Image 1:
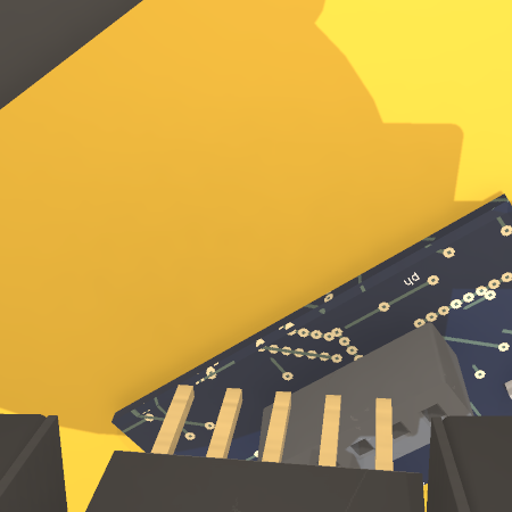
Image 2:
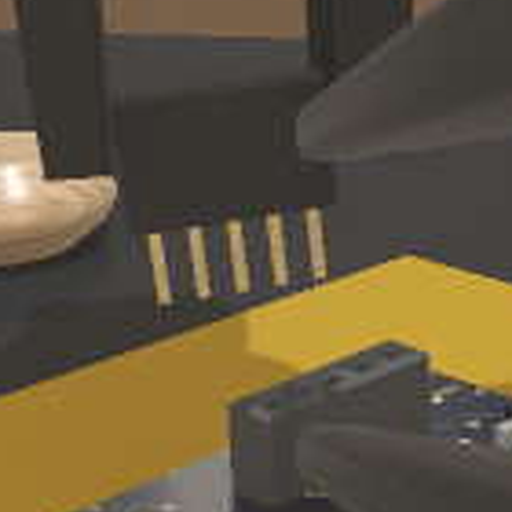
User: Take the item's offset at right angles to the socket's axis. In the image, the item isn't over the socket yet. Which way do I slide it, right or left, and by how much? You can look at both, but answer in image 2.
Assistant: Right, 10.8 mm

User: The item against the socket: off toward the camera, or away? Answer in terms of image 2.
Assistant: away

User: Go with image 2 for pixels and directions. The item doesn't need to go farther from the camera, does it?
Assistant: No, it doesn't.

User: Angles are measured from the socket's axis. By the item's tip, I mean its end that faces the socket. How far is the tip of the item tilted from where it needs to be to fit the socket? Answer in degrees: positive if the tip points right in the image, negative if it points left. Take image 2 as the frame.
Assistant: +5°

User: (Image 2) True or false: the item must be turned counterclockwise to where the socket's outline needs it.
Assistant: True

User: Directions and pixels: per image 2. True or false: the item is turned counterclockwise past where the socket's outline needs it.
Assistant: False
